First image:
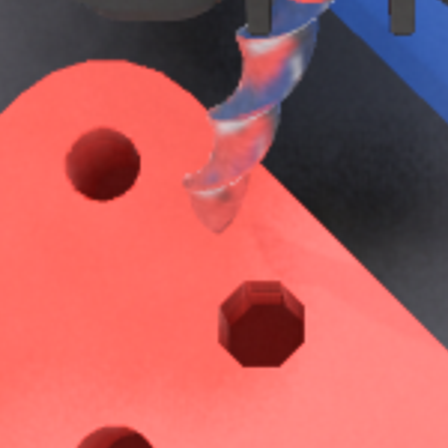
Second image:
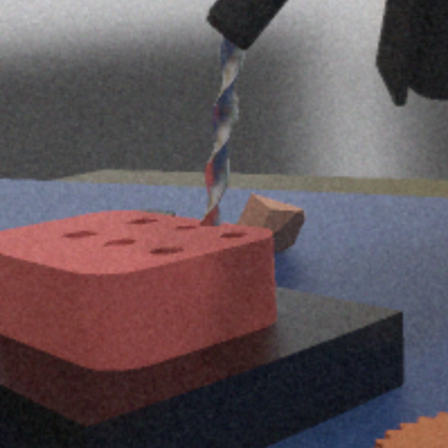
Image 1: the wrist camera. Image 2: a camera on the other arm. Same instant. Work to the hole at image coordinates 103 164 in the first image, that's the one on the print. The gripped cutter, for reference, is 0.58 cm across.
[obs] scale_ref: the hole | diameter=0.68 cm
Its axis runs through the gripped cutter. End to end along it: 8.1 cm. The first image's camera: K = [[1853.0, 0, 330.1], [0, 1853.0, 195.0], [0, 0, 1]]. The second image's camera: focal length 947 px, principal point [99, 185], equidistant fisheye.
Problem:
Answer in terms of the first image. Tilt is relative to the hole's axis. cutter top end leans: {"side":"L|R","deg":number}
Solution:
{"side":"R","deg":12.1}

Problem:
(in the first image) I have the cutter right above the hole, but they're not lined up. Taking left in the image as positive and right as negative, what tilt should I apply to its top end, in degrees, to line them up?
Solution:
12.1°

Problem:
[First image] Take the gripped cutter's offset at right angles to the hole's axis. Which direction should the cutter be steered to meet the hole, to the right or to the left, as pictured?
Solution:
It should be steered to the left.

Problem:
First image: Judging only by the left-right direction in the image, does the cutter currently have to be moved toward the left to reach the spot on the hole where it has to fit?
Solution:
Yes

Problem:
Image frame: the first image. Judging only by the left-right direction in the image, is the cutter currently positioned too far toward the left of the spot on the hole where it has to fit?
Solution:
No

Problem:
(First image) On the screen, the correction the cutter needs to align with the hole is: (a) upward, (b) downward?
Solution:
(a) upward

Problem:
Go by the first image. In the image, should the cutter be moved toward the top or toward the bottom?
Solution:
Top

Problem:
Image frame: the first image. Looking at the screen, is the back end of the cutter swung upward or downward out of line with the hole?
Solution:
upward
